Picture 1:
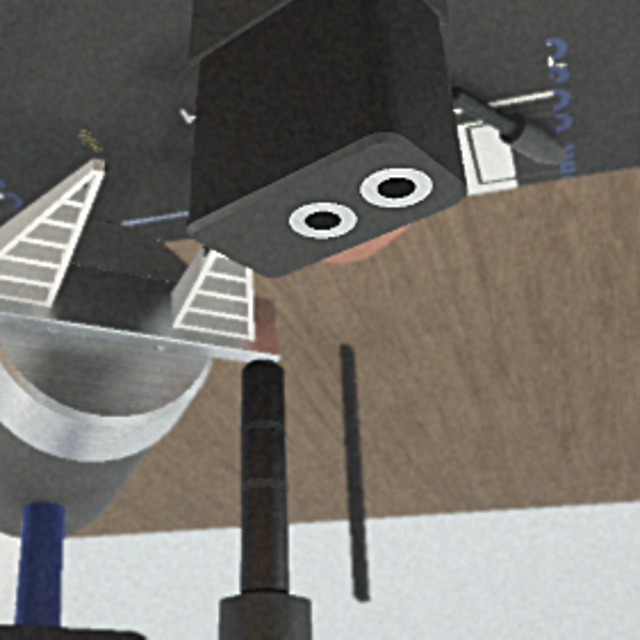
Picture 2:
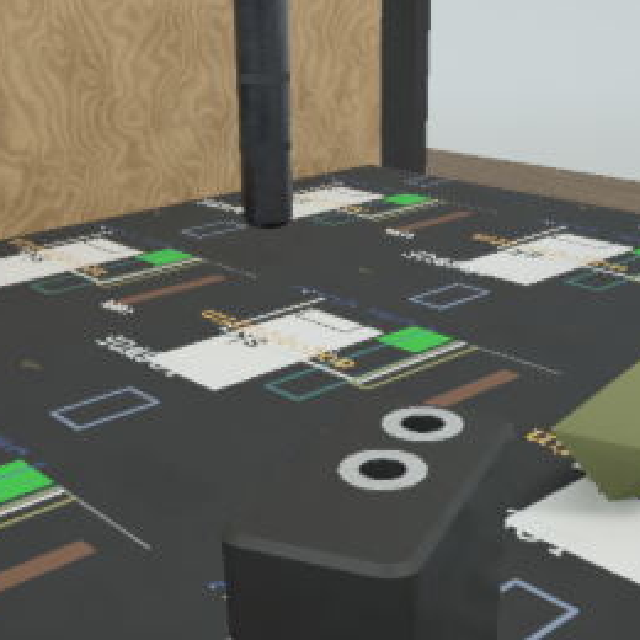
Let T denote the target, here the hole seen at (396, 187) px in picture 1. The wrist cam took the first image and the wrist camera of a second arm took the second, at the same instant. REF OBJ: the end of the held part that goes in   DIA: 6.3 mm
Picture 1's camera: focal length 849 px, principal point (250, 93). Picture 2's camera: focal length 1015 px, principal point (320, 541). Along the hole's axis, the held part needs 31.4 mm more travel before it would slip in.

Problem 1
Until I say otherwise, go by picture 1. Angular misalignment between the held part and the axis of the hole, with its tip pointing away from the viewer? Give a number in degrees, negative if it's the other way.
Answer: -1
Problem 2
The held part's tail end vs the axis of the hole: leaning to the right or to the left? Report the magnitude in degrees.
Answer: Right, 1°
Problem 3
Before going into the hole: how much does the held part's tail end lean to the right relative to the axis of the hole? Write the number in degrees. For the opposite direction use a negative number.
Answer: 1
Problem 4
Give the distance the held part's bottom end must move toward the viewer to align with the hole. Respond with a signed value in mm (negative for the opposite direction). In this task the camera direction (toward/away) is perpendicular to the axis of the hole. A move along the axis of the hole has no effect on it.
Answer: -2.7
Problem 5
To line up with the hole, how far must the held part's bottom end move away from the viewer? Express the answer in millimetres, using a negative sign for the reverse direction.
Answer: 2.7
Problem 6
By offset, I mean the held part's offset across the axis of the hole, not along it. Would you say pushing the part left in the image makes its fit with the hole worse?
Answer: Yes
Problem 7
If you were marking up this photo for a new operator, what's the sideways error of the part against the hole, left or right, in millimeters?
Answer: Left, 22.3 mm
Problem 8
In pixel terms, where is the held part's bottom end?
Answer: (262, 364)
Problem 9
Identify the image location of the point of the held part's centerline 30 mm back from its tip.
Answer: (265, 601)
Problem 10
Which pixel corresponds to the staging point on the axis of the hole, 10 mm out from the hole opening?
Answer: (402, 239)
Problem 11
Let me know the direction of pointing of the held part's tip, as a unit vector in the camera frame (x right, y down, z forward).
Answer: [0.00, -0.78, 0.63]
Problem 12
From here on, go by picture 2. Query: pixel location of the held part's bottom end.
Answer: (268, 224)
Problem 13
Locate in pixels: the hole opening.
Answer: (422, 423)
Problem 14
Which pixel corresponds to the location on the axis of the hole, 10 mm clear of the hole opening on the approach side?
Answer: (424, 359)
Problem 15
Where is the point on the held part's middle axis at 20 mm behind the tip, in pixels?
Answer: (262, 47)
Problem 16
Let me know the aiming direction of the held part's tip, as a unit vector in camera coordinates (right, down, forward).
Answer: [0.01, 0.86, 0.51]
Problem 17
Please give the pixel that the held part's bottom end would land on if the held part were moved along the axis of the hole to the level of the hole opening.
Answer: (279, 451)
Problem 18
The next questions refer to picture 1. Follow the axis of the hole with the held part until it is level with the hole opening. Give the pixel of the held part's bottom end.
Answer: (264, 184)
